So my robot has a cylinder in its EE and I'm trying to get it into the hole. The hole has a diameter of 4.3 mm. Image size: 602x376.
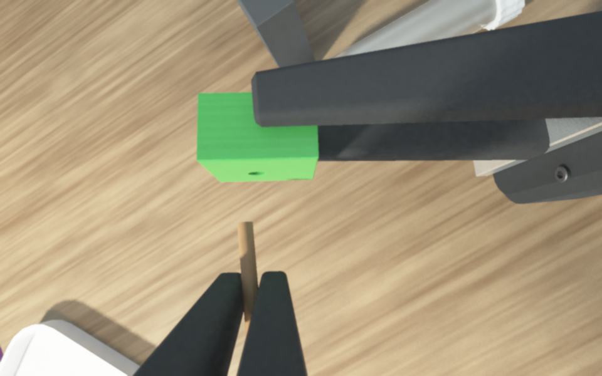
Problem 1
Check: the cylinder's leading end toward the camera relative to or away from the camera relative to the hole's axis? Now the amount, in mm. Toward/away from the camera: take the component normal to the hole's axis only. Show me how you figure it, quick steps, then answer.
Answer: Leading end at (245, 222), hole at (257, 173)
Gap along the axis ≈ 12.4 mm
Pushed straight in, it lands at (244, 177)
Its miss has a component of 3.5 px away from the camera
Scale that way ≈ 0.78 px/mm
Offset = 3.5 / 0.78 = 4.5 mm
Answer: 4.5 mm away
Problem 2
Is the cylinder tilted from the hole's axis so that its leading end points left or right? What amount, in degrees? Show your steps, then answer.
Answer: Leading end at (245, 222)
20 mm back along its center line: (251, 301)
If it were straight, that would be at (245, 301)
The difference has a component of 6.2 px right
At about 3.99 px/mm, that's 6.2 / 3.99 = 1.6 mm
Its back end leans asin(1.6 / 20) = 5° that way, so its leading end points left
Answer: 5° left
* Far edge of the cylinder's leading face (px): (245, 224)
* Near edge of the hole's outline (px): (257, 171)
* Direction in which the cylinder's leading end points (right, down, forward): [-0.12, -0.96, 0.24]
